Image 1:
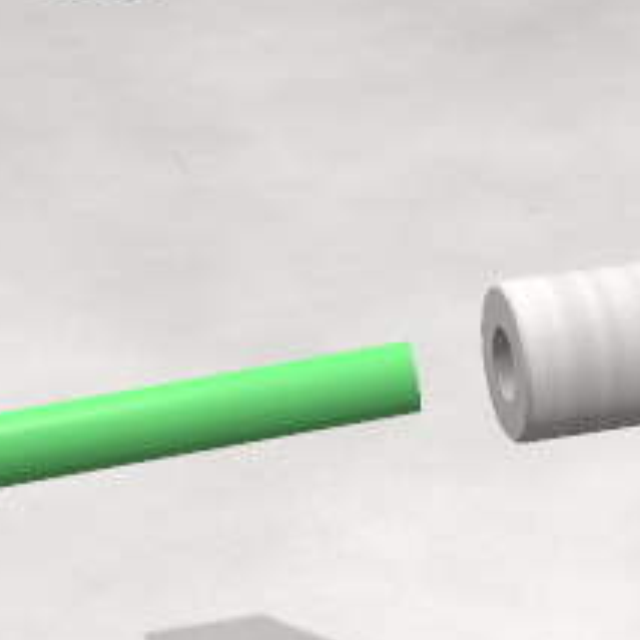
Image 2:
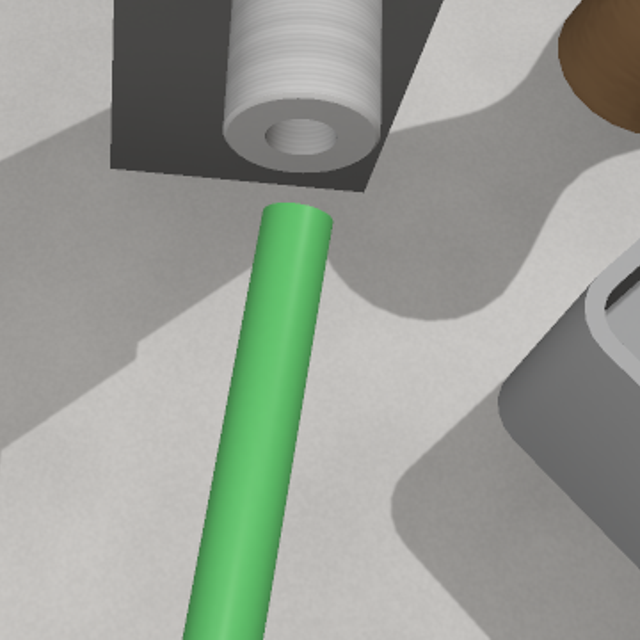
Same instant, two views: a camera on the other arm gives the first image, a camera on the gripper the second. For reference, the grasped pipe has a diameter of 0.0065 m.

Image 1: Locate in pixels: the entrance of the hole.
(503, 363)

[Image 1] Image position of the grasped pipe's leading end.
(414, 376)

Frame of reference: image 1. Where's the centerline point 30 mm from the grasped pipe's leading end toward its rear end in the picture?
(82, 435)

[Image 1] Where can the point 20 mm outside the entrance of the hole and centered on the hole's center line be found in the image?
(289, 394)

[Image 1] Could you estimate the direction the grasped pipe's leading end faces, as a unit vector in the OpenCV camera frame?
[0.97, -0.17, 0.16]

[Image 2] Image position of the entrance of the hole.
(300, 137)

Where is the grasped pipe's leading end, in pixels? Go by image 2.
(297, 217)

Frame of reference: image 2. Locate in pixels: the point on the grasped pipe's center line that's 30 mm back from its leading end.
(240, 541)

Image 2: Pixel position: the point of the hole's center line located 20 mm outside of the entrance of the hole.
(293, 332)

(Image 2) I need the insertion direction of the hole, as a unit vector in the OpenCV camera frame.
[0.09, -0.90, 0.44]

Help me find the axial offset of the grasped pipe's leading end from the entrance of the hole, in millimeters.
8 mm

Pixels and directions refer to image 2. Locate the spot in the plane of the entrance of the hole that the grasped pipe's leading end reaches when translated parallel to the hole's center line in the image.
(301, 137)

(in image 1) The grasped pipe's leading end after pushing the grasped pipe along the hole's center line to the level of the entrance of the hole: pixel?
(503, 363)

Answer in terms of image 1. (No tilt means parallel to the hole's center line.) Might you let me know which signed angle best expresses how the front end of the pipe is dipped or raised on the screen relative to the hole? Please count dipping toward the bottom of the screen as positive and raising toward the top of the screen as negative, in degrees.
-2°

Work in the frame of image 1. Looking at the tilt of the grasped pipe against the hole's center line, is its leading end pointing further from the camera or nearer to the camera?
Nearer

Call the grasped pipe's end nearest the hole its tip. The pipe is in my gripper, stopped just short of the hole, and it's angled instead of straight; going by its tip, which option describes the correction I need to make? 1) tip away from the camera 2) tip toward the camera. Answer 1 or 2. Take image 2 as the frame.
1

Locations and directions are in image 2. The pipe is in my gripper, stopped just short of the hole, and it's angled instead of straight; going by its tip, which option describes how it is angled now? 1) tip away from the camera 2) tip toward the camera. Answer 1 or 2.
2
